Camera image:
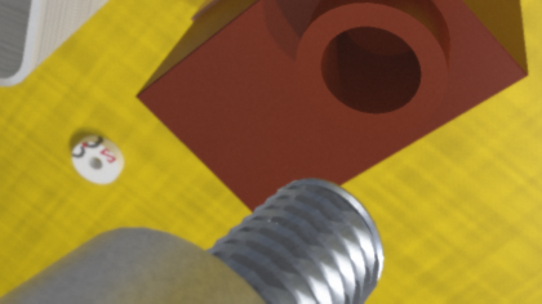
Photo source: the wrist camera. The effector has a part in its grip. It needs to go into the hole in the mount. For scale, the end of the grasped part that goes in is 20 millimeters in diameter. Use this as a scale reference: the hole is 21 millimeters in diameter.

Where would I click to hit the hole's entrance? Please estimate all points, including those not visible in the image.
(370, 71)

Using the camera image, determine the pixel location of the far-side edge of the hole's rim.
(359, 111)

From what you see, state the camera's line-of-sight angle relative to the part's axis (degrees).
41°

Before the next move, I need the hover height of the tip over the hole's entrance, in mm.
45.8 mm

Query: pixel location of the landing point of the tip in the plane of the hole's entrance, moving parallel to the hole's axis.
(369, 75)

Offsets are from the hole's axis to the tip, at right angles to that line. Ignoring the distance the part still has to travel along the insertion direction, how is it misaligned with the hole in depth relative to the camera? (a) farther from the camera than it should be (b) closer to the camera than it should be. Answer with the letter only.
a

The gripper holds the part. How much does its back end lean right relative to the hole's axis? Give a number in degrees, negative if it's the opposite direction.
-19

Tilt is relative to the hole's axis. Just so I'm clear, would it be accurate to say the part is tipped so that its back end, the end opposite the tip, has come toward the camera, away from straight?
Yes

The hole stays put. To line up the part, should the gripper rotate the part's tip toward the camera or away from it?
Rotate the tip 9° toward the camera.

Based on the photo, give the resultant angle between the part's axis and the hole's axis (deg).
21°
